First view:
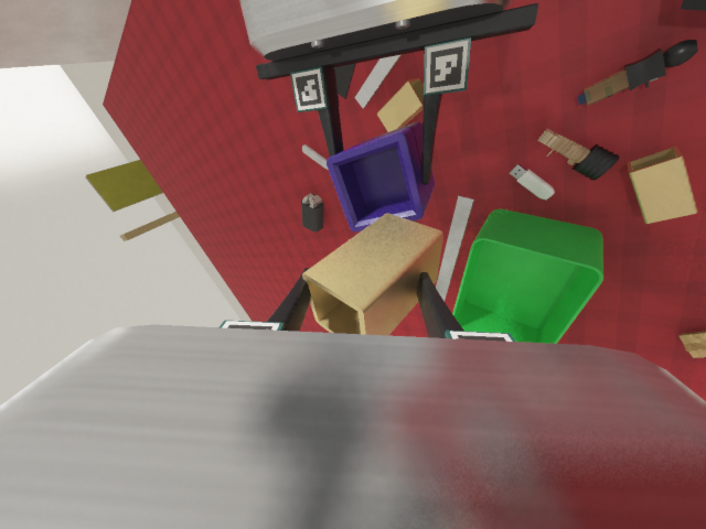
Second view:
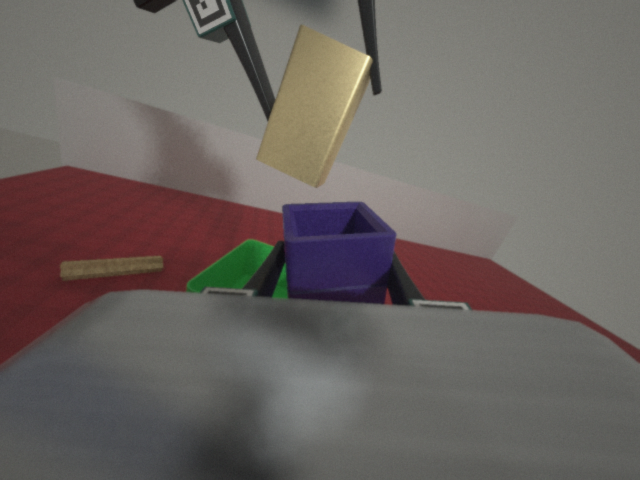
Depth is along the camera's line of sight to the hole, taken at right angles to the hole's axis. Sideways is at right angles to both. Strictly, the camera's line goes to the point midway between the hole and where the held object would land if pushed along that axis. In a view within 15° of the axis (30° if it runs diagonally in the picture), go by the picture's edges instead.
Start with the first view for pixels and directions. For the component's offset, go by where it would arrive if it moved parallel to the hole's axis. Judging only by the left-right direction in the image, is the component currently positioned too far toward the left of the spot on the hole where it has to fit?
No

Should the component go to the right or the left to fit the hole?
It should go to the left.

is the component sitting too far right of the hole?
yes

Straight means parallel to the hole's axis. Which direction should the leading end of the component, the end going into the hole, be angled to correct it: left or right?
left

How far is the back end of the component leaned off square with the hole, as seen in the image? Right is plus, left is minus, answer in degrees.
-16°

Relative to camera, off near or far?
Far

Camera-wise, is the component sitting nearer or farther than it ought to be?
farther

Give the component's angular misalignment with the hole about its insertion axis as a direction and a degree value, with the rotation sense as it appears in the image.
clockwise 20 deg

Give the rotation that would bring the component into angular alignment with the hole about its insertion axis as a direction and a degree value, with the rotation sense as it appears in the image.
anticlockwise 20 deg

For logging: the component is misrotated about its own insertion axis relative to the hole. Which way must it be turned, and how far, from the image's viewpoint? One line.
counterclockwise 20 degrees

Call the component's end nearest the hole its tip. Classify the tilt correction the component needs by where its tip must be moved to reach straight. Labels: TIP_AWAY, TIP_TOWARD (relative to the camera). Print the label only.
TIP_AWAY

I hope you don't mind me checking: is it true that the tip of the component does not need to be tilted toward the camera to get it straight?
Yes

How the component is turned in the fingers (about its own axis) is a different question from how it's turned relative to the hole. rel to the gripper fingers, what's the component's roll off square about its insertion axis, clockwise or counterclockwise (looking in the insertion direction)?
counterclockwise
